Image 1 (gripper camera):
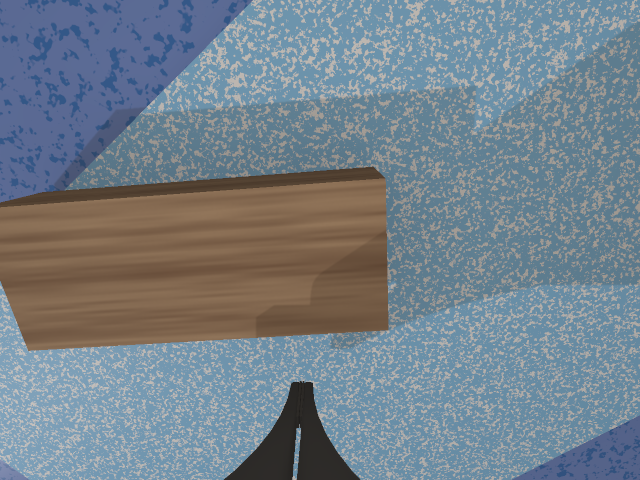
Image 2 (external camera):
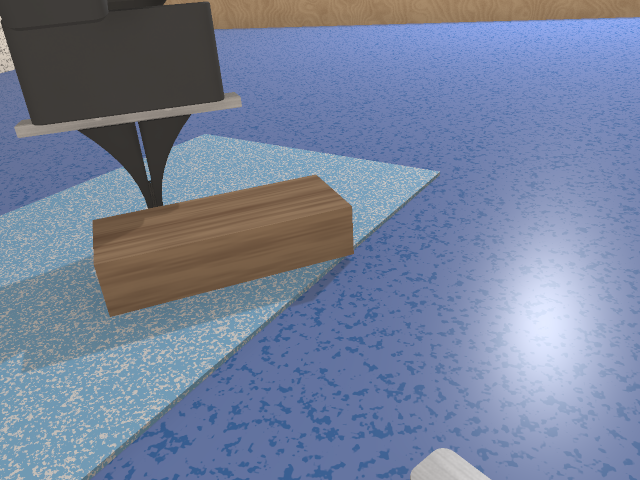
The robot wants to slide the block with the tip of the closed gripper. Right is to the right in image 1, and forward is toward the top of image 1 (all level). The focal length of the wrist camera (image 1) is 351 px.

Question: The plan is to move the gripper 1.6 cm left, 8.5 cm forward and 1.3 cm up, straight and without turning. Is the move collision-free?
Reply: No

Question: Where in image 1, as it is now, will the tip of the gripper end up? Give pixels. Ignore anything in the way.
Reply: (234, 166)
